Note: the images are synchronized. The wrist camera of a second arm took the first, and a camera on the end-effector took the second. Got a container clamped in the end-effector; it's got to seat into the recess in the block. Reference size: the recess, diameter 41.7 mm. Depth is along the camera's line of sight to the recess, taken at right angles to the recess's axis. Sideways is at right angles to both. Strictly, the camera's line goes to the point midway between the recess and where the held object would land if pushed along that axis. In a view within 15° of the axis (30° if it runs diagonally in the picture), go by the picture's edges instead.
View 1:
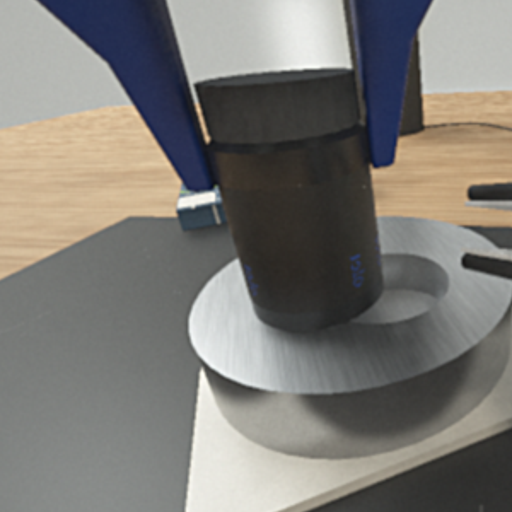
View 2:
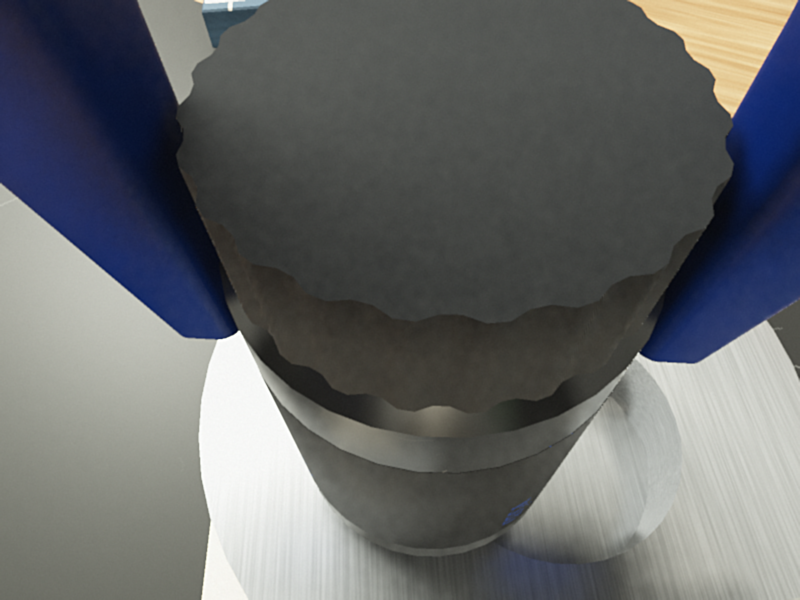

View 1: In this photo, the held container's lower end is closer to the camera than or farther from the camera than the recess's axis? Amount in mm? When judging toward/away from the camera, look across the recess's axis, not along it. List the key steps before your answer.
View 1: bottom at [321, 296], recess at [385, 283]
View 2: bottom at [427, 428], recess at [550, 426]
Let g be the gap along the axis, d the offset away from view 1's camera, and s the offset to the right in view 1
s ≈ -20.1 mm
In view 1 it looks -1.2 mm out along the axis: 0.85 g + 0.52 d + 0.04 s = -1.2
In view 2 it looks -10.3 mm out along the axis: 0.42 g + 0.8 d + 0.44 s = -10.3
Solving: g = 1.0 mm, d = -2.3 mm
=> closer, 2.3 mm
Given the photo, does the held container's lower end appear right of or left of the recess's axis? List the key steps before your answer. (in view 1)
Bottom at [321, 296], recess at [385, 283]
Gap along the axis ≈ 1.0 mm
Pushed straight in, it lands at [322, 298]
Its miss has a component of 64.6 px left
Scale that way ≈ 3.22 px/mm
Offset = 64.6 / 3.22 = 20.1 mm
=> left
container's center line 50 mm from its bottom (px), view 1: [288, 133]
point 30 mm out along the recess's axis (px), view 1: [374, 196]
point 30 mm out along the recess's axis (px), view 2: [600, 335]
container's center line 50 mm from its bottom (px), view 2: [440, 225]
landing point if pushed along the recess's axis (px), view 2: [427, 430]
